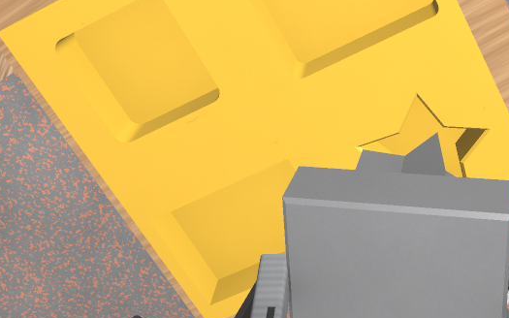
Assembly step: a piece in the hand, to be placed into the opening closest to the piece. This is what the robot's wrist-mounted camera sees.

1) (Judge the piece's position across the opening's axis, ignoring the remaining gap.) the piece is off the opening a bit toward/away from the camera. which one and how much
toward, 16 mm
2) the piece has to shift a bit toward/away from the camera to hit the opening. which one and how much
away, 16 mm
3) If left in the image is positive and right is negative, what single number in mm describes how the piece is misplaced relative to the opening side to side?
+5 mm
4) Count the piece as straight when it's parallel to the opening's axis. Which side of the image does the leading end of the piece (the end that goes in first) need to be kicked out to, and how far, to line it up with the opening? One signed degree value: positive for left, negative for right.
9°
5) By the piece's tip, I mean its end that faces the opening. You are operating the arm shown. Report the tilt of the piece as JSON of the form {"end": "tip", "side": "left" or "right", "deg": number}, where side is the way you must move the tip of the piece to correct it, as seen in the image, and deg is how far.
{"end": "tip", "side": "left", "deg": 9}
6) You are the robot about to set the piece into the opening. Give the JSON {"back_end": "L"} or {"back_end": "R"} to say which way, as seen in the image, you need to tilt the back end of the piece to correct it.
{"back_end": "R"}
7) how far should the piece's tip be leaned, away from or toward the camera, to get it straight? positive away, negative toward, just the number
-2°
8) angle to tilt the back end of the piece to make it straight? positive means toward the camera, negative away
-2°
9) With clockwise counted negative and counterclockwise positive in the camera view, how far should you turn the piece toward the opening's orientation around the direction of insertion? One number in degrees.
+26°
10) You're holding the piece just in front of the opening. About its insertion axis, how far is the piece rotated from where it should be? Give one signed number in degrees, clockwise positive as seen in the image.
+26°
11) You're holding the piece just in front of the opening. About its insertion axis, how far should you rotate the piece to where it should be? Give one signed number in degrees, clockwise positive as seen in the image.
-26°
